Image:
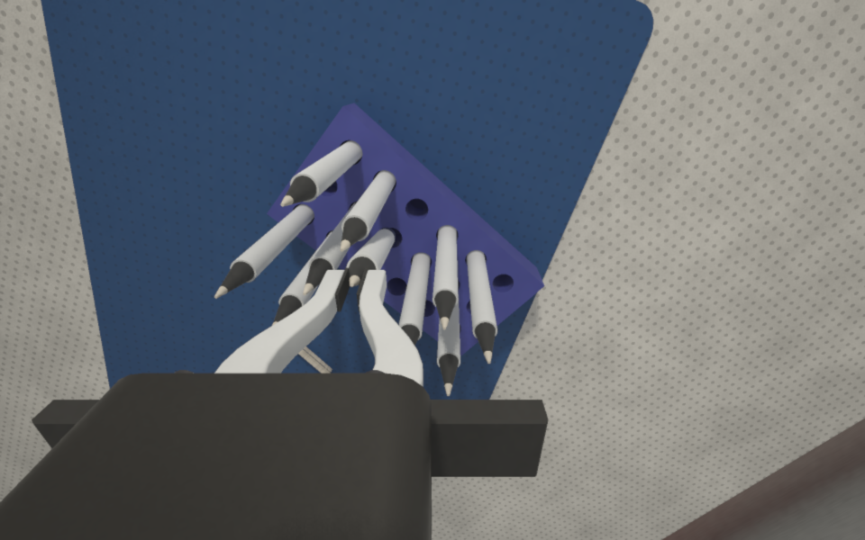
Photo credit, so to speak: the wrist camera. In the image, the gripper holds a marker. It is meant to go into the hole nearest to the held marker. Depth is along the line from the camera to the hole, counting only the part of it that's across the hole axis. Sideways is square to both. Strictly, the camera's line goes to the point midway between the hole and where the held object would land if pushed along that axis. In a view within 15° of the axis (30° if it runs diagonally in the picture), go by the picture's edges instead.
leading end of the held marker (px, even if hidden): [386, 236]
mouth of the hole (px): [391, 237]
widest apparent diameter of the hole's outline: 22 px
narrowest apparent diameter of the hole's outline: 20 px
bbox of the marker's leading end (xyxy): [378, 228, 394, 243]
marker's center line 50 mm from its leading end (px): [378, 247]
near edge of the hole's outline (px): [395, 228]
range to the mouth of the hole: 26.8 cm
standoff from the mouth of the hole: 5.5 mm
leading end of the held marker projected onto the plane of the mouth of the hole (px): [387, 233]
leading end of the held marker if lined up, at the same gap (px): [390, 241]
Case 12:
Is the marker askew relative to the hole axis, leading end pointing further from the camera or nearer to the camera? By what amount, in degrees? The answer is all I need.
further, 15°
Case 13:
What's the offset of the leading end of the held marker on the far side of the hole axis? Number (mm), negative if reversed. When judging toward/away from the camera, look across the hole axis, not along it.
-2.2
